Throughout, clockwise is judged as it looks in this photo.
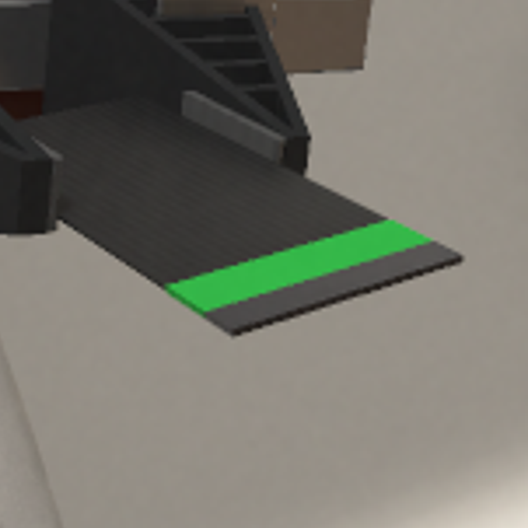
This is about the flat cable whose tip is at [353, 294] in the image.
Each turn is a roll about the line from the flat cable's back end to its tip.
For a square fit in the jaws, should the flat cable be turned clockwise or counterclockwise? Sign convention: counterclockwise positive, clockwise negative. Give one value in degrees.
-8
